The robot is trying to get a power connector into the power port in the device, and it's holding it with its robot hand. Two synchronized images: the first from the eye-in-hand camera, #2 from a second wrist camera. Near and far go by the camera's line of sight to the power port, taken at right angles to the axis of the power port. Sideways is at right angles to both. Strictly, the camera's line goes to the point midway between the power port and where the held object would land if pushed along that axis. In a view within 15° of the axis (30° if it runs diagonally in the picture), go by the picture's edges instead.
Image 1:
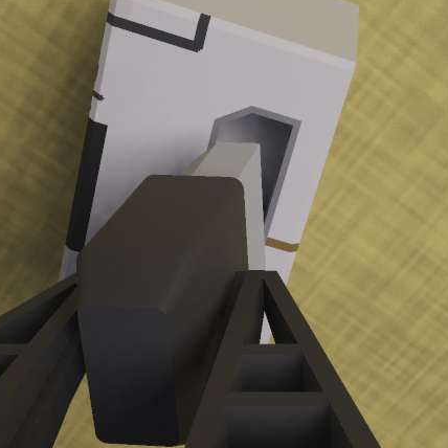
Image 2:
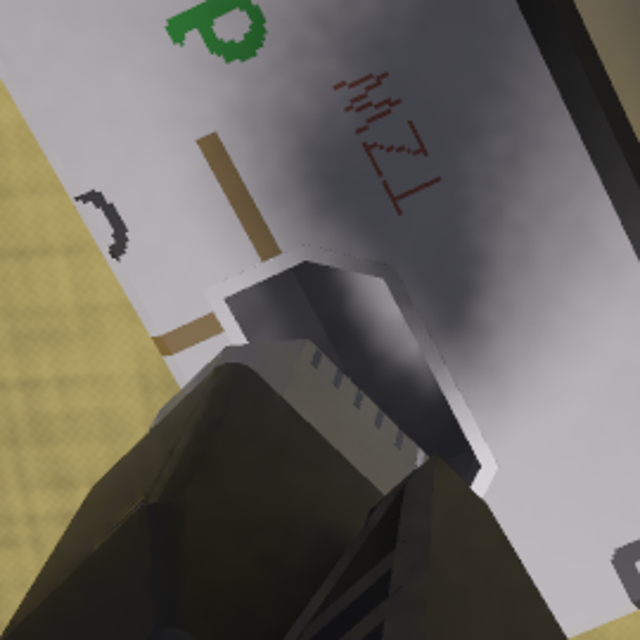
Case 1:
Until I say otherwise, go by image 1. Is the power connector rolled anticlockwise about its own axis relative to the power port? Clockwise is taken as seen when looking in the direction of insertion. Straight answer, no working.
yes

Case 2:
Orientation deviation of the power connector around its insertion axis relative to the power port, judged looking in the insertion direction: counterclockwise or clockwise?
counterclockwise

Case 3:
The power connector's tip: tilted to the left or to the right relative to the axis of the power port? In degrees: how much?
5° right

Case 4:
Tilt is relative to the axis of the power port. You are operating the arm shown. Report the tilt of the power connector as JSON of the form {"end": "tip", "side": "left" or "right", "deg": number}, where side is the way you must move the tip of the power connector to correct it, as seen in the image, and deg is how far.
{"end": "tip", "side": "left", "deg": 5}
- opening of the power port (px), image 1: [242, 178]
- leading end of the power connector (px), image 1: [229, 211]
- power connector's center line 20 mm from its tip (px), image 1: [196, 267]
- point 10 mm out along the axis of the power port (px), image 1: [234, 201]
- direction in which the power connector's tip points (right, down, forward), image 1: [0.09, -0.45, 0.89]
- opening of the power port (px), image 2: [365, 404]
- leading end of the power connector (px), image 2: [336, 470]
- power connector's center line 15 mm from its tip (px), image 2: [312, 550]
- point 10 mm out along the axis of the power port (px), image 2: [342, 451]
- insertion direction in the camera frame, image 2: [0.01, -0.43, 0.90]
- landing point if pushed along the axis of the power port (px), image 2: [369, 402]
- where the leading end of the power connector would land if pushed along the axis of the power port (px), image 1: [240, 177]

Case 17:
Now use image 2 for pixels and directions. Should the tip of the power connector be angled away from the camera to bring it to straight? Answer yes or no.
no

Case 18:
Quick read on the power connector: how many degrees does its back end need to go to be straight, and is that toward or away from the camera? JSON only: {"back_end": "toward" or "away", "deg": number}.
{"back_end": "away", "deg": 4}

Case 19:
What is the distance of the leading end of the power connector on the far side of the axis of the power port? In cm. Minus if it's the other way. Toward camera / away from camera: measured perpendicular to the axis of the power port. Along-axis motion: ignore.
-0.02

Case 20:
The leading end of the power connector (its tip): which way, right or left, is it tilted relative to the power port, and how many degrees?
Left, 3°

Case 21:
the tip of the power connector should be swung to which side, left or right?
right
